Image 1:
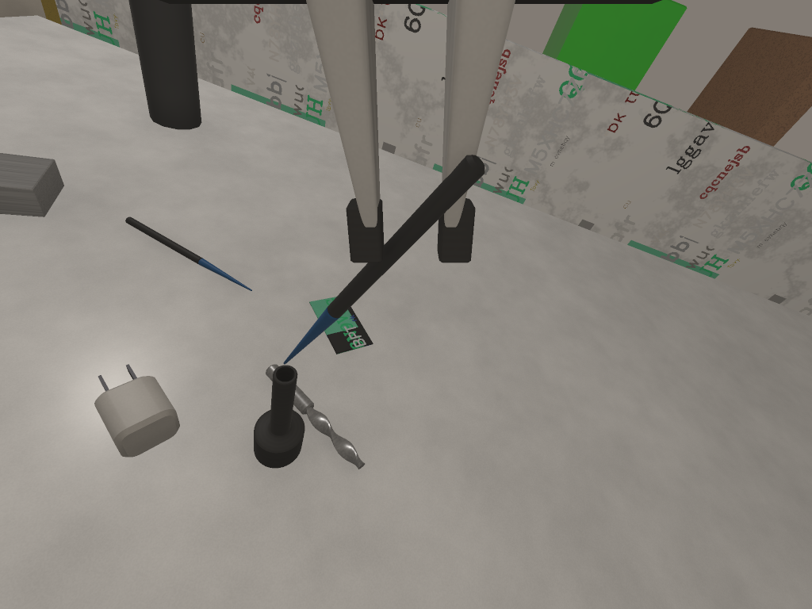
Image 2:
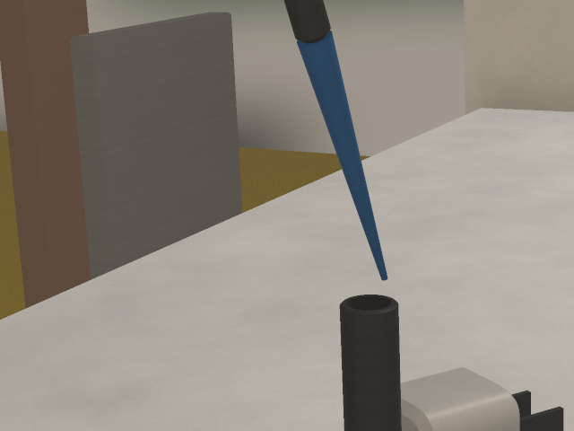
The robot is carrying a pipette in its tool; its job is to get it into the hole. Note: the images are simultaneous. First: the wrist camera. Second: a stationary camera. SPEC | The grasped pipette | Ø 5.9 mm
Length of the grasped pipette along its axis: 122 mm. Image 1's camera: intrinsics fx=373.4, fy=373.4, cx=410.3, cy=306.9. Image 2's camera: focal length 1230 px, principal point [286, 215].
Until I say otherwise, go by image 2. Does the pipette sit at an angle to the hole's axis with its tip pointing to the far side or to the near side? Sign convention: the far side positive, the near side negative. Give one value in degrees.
+18
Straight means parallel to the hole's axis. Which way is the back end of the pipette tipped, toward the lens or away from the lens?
Toward the lens
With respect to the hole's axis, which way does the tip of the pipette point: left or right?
right
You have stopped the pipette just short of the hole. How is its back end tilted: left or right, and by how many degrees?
Left, 12°
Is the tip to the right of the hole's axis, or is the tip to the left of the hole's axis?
right
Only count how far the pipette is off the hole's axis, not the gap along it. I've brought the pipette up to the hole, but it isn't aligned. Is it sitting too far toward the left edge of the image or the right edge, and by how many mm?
The right edge, 2.9 mm
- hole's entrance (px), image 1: [285, 374]
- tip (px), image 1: [284, 363]
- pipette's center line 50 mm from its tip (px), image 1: [335, 309]
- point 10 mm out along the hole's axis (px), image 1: [286, 361]
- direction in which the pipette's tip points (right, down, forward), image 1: [-0.59, 0.48, 0.65]
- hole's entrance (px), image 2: [368, 302]
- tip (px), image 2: [384, 278]
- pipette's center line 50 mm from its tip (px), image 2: [311, 27]
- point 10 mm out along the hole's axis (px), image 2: [367, 249]
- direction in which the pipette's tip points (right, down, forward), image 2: [0.27, 0.82, 0.50]
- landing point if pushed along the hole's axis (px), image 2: [385, 301]
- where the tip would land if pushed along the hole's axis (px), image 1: [284, 368]
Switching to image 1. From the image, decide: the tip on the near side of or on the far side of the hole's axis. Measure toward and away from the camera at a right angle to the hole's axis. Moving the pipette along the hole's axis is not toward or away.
far side
